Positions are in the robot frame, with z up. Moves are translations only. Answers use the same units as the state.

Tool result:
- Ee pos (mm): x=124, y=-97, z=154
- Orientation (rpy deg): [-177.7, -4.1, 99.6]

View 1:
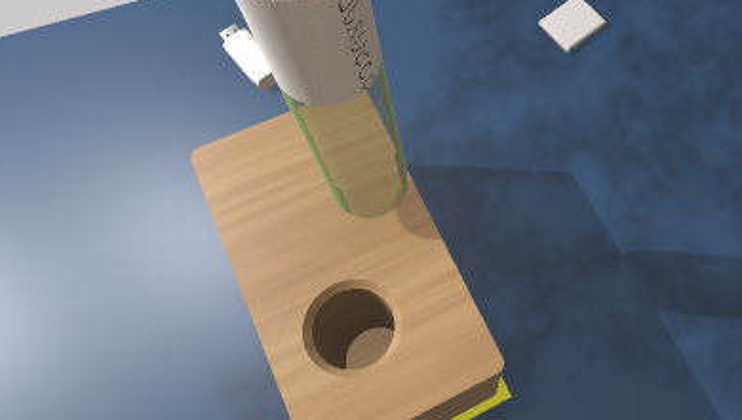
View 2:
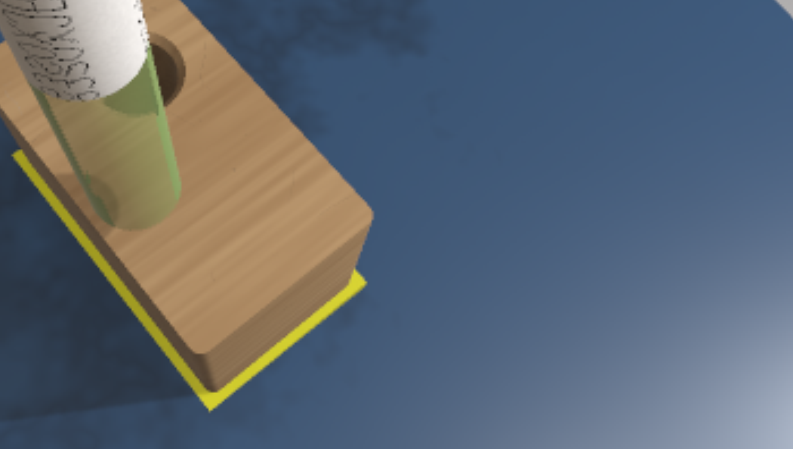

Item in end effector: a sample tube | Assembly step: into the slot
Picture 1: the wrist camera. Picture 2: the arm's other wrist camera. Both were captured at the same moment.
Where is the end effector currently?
x=124, y=-97, z=154
